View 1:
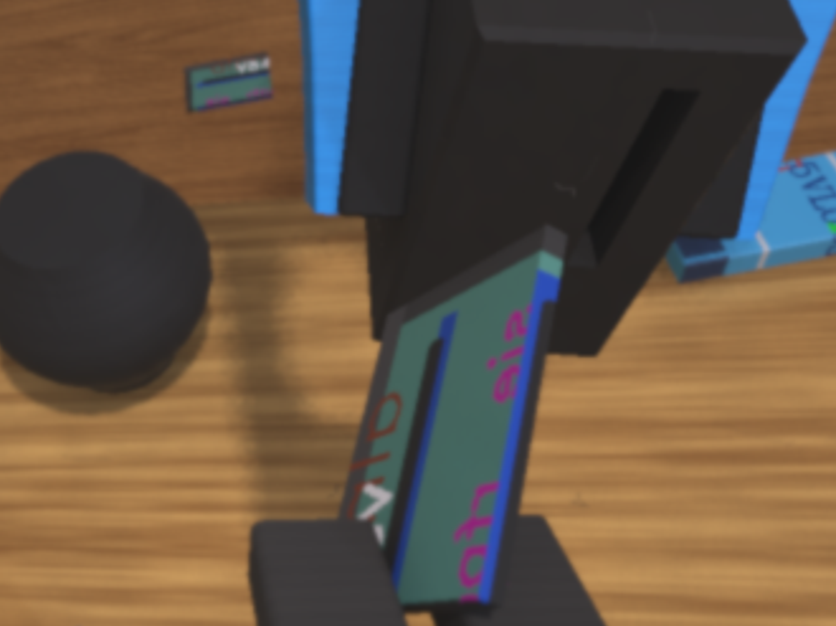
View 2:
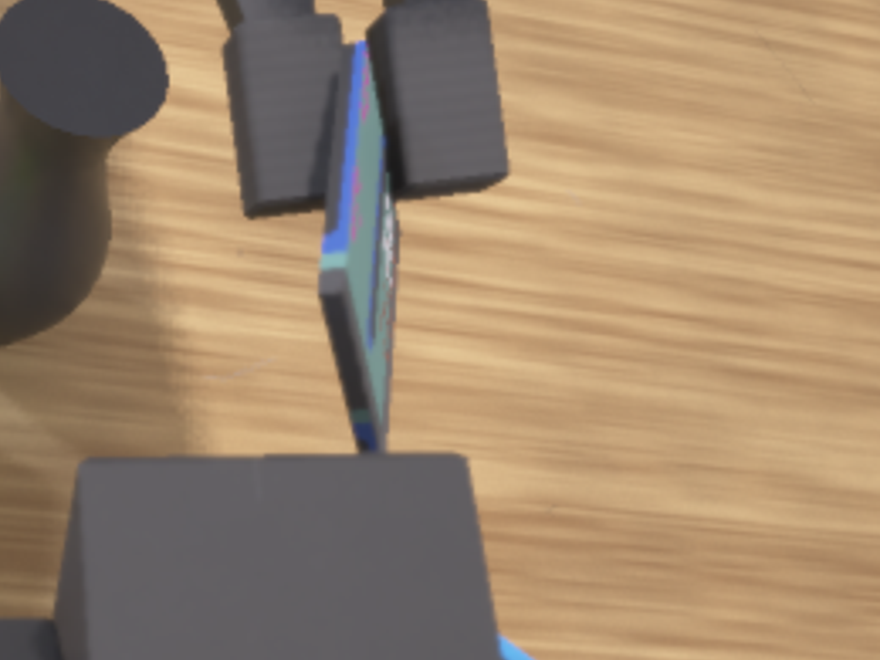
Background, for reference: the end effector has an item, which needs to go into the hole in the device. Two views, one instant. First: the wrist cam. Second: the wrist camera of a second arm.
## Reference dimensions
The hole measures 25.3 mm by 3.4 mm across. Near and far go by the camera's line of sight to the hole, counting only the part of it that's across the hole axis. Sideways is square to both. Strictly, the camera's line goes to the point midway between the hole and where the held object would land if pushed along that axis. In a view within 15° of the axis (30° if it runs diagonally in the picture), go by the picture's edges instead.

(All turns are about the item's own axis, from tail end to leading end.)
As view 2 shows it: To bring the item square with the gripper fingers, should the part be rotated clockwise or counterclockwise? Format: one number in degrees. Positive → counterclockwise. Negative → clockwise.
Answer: -19
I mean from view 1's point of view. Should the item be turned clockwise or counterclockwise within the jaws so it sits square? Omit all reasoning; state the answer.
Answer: counterclockwise
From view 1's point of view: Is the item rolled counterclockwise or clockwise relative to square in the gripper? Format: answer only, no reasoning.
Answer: clockwise
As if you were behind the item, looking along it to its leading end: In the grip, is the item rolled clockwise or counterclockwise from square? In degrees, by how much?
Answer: 19 degrees clockwise
